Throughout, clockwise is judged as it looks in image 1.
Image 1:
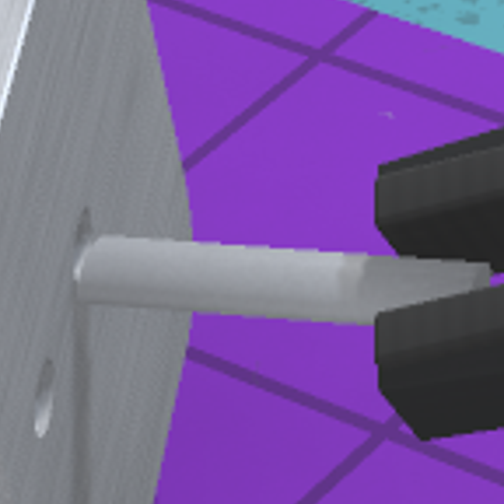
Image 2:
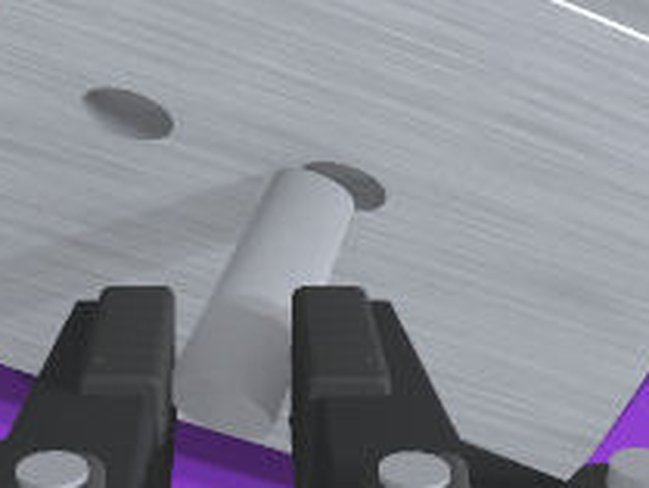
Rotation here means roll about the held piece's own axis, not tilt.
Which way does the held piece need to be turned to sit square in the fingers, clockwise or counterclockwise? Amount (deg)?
19 deg counterclockwise
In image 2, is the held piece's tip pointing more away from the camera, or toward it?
away
